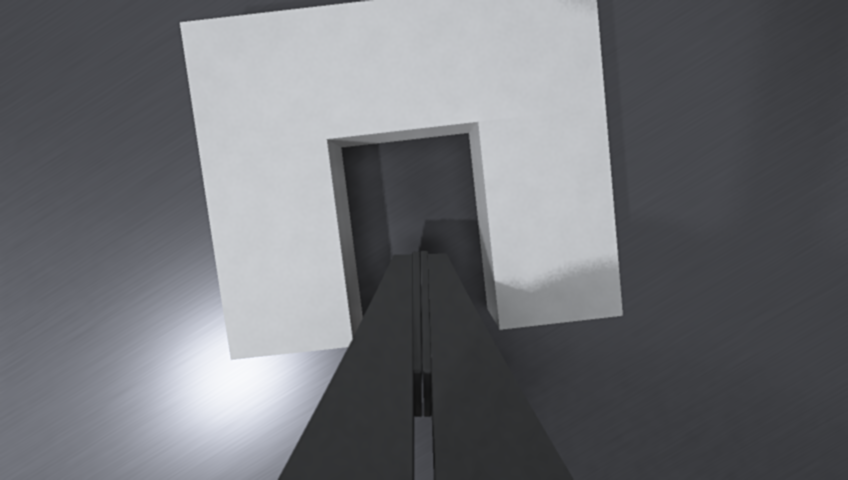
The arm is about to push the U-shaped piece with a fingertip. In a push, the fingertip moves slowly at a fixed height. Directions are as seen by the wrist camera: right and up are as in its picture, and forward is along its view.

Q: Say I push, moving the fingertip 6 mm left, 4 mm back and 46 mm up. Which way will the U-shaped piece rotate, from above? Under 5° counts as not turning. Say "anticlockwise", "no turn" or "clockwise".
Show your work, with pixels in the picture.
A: The push goes from (420, 274) to (393, 55).
In the picture, it goes mostly up.
The center of mass is at (406, 156).
The push's line passes through the center of mass.
Pushing up, through the center of mass, slides it with almost no turn.
Answer: no turn

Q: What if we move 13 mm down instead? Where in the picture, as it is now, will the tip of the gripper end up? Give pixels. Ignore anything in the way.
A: (420, 333)
